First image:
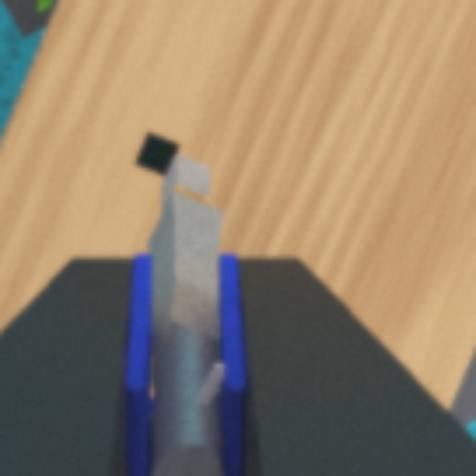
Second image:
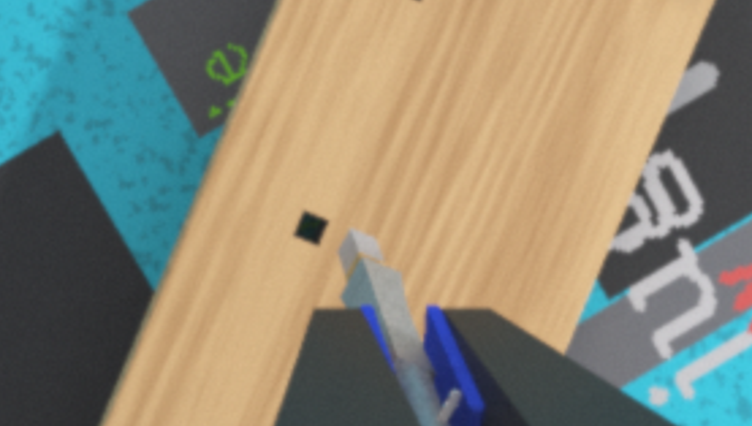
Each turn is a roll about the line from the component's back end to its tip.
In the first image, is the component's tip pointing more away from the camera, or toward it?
Away
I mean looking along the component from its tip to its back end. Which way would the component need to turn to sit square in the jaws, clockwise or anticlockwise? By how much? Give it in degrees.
25° clockwise
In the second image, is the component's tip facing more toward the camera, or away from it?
Away
